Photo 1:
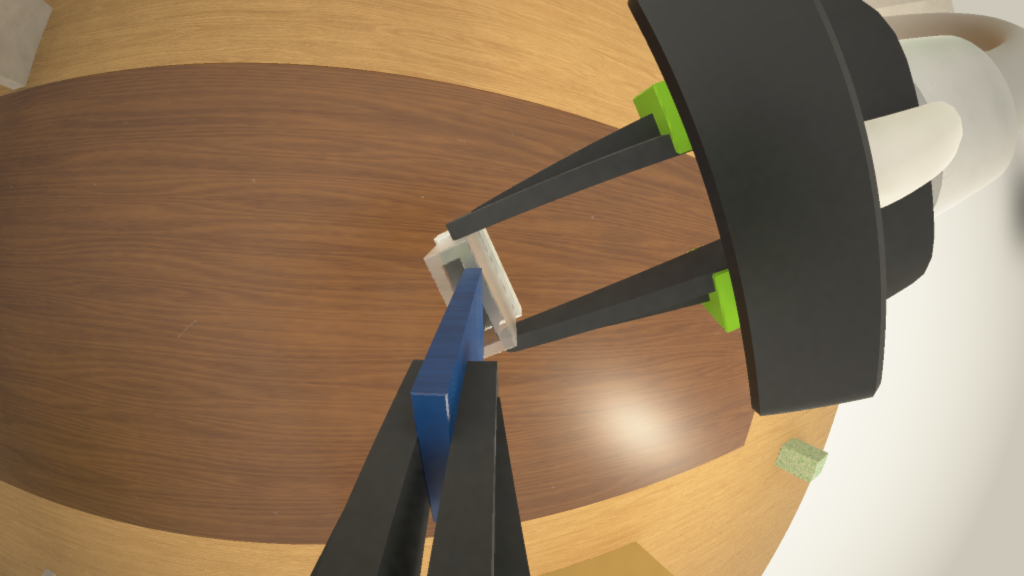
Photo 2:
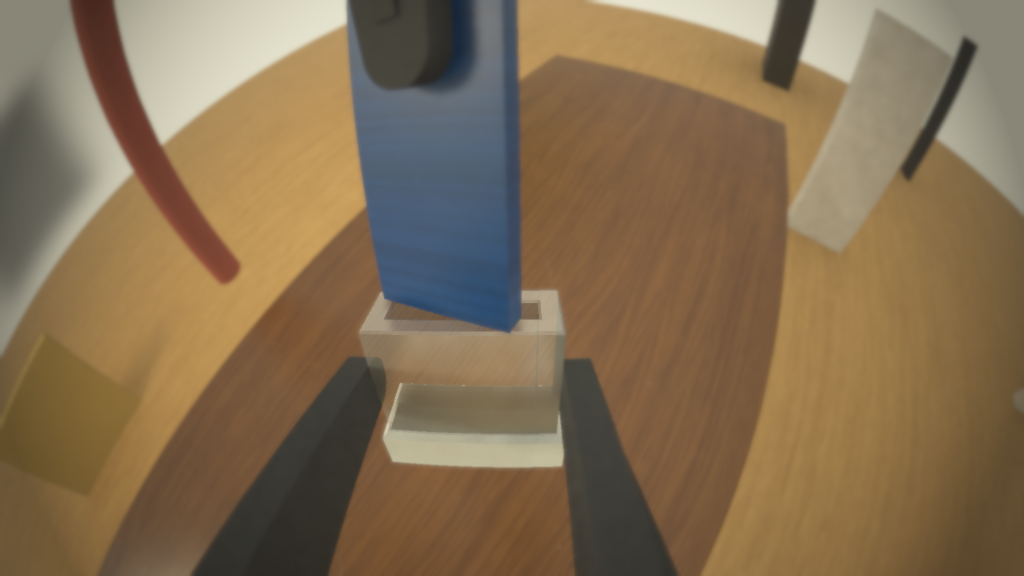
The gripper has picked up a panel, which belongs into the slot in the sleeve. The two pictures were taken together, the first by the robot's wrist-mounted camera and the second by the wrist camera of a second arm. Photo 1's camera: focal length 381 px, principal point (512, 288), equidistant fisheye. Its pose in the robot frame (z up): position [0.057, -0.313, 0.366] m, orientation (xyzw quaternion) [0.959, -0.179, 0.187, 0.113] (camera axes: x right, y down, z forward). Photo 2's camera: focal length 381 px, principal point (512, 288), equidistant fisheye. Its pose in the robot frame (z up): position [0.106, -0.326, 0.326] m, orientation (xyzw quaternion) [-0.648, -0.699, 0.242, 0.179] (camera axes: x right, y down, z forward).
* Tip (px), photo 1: (474, 312)
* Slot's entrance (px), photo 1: (471, 304)
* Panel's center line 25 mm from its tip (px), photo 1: (463, 358)
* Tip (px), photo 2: (448, 308)
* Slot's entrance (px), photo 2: (462, 309)
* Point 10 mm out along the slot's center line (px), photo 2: (456, 250)
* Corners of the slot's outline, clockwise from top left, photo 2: (394, 301), (537, 300), (539, 317), (386, 318)
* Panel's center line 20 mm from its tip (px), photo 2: (433, 180)
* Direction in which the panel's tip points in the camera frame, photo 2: [0.02, 0.86, 0.51]
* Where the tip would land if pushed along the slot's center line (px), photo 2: (448, 309)
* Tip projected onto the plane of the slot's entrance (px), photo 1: (474, 311)

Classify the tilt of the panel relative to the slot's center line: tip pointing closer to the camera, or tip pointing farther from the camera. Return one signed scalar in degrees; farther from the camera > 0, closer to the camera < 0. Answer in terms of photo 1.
0

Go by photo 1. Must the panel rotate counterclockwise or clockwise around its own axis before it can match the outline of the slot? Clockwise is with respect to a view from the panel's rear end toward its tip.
Counterclockwise

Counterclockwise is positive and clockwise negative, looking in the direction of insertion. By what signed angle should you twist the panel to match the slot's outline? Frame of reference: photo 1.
+24°

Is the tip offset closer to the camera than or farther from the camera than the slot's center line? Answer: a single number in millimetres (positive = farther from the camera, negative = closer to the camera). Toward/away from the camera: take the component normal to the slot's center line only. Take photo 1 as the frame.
1.7

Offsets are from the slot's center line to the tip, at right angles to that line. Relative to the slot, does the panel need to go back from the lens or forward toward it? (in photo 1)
Forward toward the lens, 1.7 mm.
